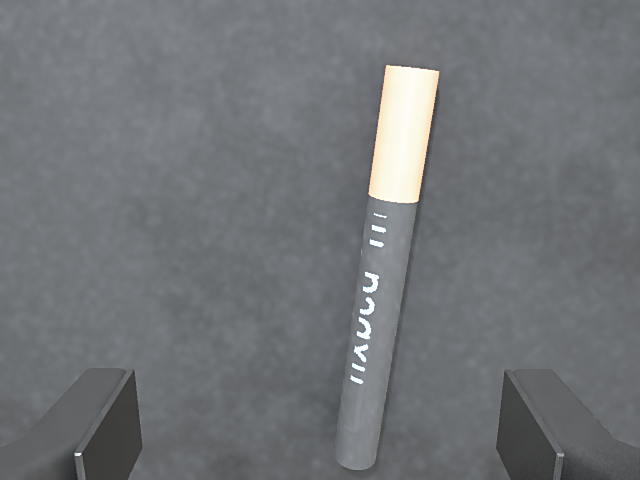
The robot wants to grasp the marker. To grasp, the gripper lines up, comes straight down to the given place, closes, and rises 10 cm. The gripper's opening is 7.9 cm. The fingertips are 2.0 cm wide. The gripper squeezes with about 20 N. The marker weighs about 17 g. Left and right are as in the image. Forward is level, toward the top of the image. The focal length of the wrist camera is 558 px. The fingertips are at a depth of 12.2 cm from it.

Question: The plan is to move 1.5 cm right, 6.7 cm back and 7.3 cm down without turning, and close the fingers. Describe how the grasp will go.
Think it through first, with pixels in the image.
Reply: Open fingertips: (253, 452) and (462, 452)
Their height above the table: 0.7 cm
Way in: clear.
The fingers overlap it by 0.9 cm from their tips.
Width at the pads: 1.6 cm
Once gripped, the pads press on it head-on.
Weight: about 17 g
Center of mass: (380, 281), 6.7 cm horizontally from the middle of where it's gripped
The pads can hold that.
Answer: It's held firmly, and lifts cleanly.

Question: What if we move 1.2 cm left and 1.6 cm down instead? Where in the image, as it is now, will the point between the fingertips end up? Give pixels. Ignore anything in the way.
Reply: (270, 371)

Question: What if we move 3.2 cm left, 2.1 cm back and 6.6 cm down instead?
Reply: (226, 349)

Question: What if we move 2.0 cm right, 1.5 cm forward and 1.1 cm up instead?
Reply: (425, 373)

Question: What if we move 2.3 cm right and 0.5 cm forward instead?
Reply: (426, 390)
